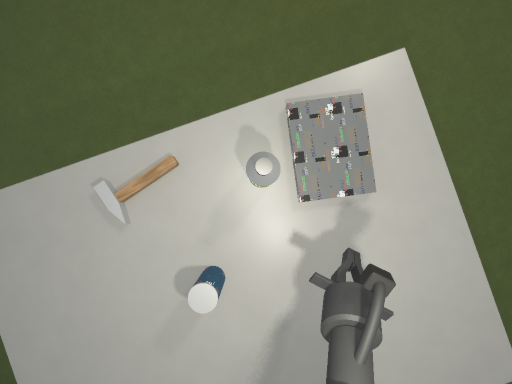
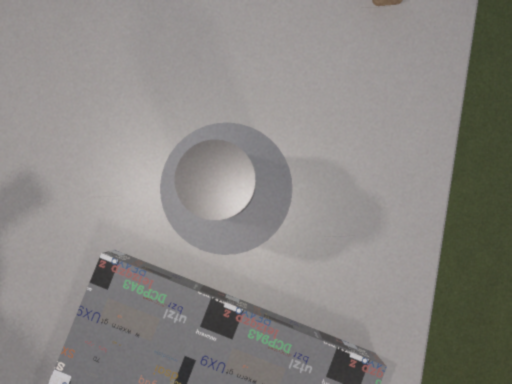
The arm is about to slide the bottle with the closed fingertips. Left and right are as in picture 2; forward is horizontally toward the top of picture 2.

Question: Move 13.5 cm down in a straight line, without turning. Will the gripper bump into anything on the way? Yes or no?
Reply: No
